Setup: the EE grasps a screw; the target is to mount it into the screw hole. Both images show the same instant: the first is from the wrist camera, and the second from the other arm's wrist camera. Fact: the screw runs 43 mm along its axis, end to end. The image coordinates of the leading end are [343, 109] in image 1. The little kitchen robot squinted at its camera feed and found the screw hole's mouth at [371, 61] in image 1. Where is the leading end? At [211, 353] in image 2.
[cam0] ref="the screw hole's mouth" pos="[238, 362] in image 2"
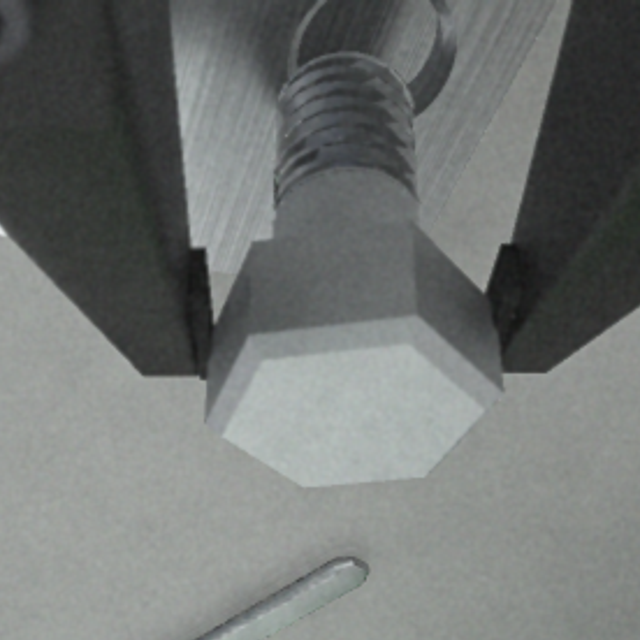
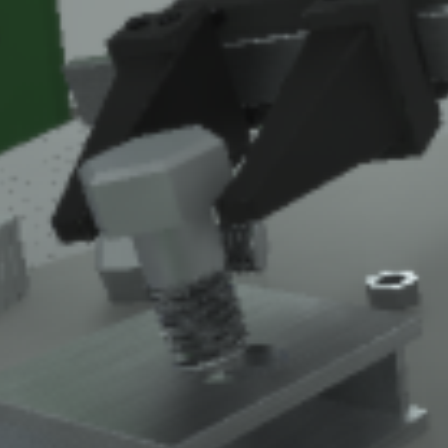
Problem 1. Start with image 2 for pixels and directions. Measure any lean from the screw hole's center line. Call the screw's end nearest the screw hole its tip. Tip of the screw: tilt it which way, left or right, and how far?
9.9° to the left
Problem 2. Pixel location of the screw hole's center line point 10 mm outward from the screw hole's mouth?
[233, 314]
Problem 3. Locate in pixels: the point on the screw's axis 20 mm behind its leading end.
[183, 260]
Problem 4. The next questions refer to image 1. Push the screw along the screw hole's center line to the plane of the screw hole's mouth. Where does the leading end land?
[338, 93]
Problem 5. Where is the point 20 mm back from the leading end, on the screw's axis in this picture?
[346, 240]
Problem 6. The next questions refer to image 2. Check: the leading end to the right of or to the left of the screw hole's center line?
left
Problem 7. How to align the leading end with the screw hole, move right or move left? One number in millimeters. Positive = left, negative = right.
-4.9
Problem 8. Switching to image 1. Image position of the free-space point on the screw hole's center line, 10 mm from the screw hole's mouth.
[388, 114]
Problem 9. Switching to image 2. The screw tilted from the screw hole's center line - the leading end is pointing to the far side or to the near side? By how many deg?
0.9 degrees to the far side
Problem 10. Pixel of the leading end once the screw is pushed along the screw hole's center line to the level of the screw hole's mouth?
[213, 369]
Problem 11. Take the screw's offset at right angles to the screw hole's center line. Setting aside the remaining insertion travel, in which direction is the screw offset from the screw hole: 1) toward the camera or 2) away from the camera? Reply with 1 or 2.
1
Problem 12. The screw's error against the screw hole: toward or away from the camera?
Toward
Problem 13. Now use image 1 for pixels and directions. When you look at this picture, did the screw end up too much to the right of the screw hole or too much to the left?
left
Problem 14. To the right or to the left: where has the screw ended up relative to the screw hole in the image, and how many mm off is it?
To the left, 4.6 mm
